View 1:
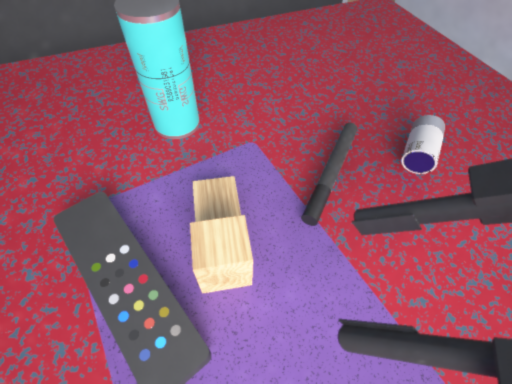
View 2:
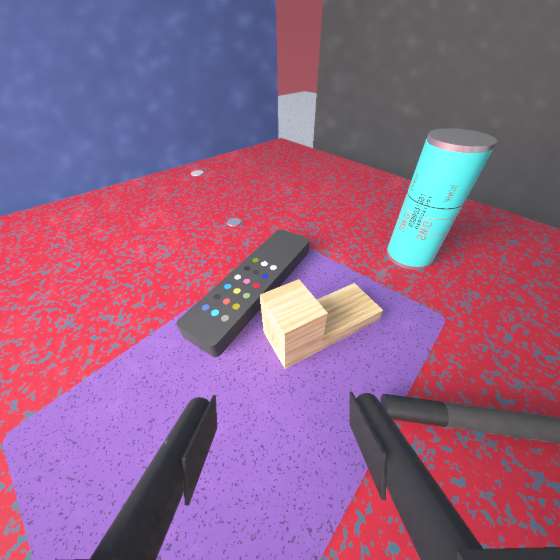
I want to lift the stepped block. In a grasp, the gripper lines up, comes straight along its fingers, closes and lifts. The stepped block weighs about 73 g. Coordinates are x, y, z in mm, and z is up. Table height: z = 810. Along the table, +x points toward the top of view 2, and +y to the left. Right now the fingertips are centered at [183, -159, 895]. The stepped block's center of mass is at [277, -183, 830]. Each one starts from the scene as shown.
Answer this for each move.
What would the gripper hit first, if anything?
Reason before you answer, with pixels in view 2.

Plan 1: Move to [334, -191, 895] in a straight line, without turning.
Path of the gripper's tip: [283, 409] to [318, 221]
Height above the table: 85 mm to 85 mm
Nothing is in the way.
Answer: Nothing

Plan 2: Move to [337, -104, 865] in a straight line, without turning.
Path of the gripper's tip: [283, 409] to [224, 248]
Height above the table: 85 mm to 55 mm
Nothing is in the way.
Answer: Nothing

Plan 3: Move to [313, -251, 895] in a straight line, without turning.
Path of the gripper's tip: [283, 409] to [396, 235]
Height above the table: 85 mm to 85 mm
Nothing is in the way.
Answer: Nothing
